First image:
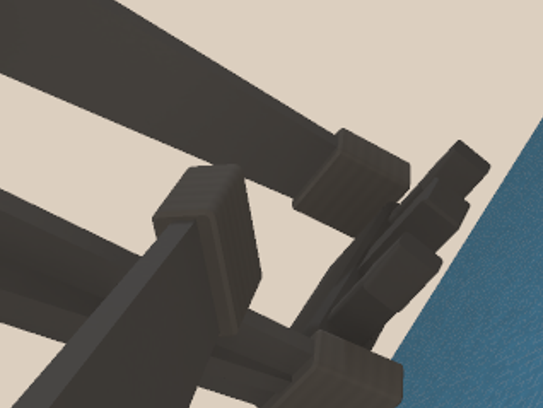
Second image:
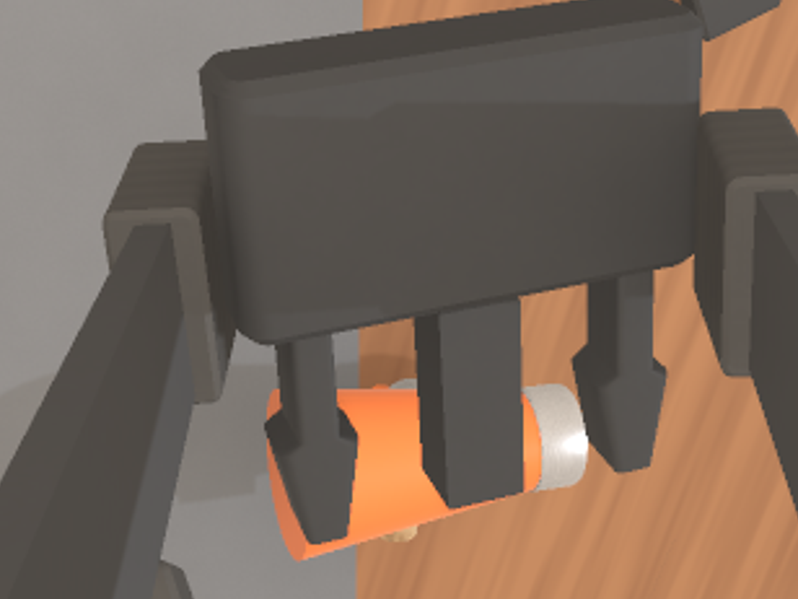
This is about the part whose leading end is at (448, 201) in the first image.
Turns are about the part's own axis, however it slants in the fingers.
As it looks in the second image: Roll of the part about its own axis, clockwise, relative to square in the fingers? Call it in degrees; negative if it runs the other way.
-19

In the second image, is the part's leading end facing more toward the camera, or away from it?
Away

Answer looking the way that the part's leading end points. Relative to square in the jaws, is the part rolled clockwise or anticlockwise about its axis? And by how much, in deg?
Anticlockwise, 19 degrees

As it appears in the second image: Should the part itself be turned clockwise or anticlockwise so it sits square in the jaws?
Clockwise
